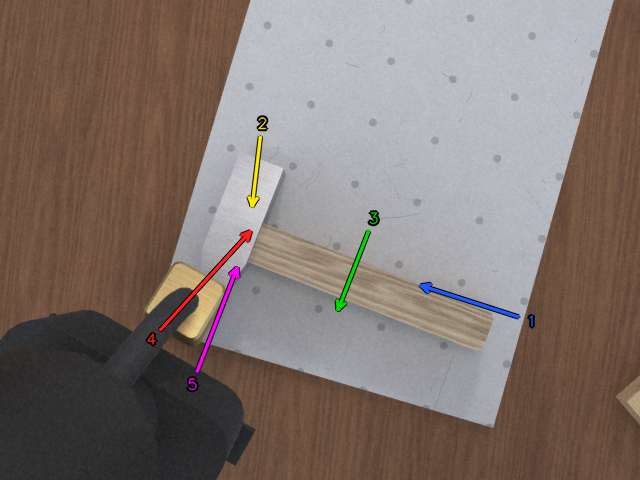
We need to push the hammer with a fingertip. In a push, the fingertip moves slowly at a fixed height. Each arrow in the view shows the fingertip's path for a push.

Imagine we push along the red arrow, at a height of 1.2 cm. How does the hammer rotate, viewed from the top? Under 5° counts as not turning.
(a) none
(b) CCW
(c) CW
b
